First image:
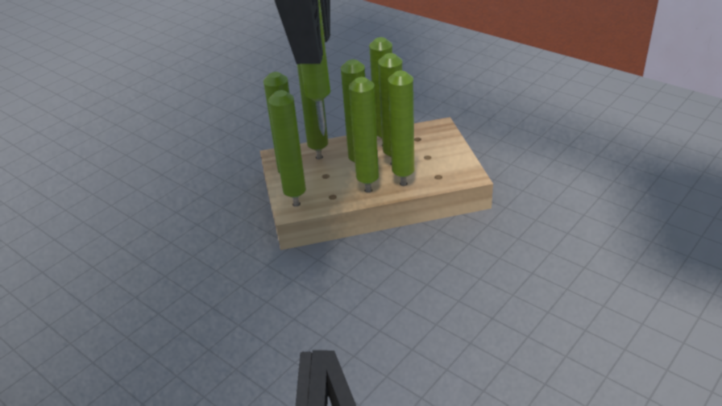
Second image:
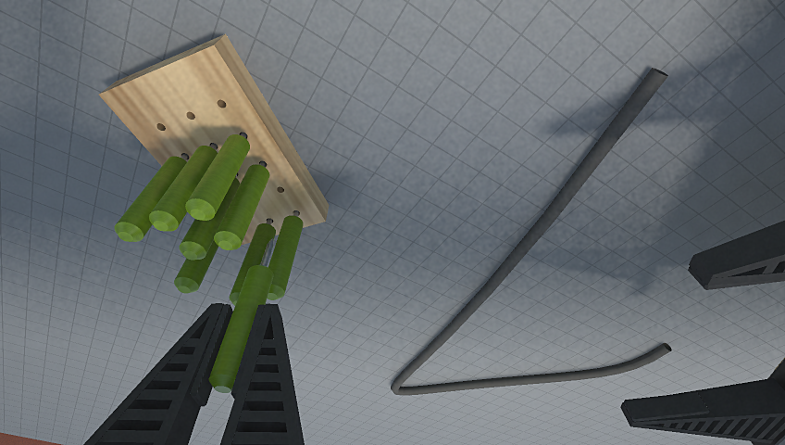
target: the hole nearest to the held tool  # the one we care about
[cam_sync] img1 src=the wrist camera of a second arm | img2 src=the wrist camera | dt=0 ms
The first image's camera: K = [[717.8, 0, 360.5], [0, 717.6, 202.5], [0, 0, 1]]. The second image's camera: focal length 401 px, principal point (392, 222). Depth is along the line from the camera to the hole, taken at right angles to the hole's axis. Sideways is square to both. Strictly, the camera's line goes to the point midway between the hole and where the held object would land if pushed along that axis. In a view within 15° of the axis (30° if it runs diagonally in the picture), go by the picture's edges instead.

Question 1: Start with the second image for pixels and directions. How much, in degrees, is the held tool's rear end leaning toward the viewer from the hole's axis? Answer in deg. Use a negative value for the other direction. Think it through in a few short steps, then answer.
If it were straight, the held tool would be seen about 47° from end-on
It's seen about 48° from end-on
Its rear end leans 48 - 47 = 1° away from the viewer, so its tip points toward the viewer
Answer: -1
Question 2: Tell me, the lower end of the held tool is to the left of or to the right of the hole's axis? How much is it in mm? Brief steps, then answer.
Tip at (272, 238), hole at (280, 189)
Gap along the axis ≈ 27.1 mm
Pushed straight in, it lands at (289, 190)
Its miss has a component of 8.1 px to the right
Scale that way ≈ 2.67 px/mm
Offset = 8.1 / 2.67 = 3.0 mm
Answer: 3.0 mm right
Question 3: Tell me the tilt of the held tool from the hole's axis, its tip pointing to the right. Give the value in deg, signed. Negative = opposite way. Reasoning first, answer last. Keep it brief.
Tip at (272, 238)
50 mm back along its center line: (225, 382)
If it were straight, that would be at (223, 380)
The difference has a component of 1.9 px to the right
At about 4.25 px/mm, that's 1.9 / 4.25 = 0.4 mm
Its rear end leans asin(0.4 / 50) = 0° that way
Answer: 0
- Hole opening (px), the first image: (332, 197)
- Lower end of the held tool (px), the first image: (323, 135)
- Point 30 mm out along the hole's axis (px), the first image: (324, 121)
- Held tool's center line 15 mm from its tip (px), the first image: (317, 93)
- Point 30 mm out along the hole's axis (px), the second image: (260, 244)
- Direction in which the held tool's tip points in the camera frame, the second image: [0.01, -0.68, 0.73]
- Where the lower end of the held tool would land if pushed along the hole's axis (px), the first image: (330, 203)
